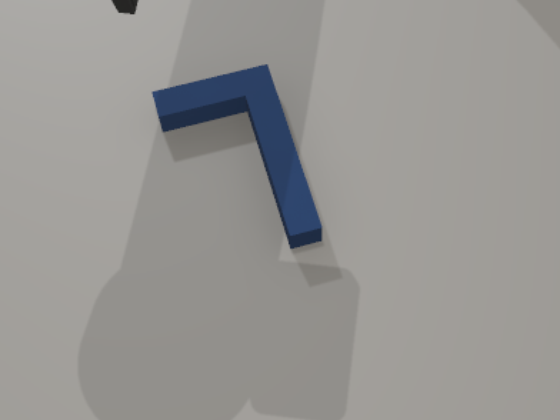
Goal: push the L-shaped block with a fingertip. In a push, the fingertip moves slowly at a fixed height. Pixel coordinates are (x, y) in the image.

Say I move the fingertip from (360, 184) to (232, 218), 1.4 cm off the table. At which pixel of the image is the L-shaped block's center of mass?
(253, 136)

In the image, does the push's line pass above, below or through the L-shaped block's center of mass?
Below it

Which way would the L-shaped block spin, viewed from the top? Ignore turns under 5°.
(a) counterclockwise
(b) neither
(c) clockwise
c
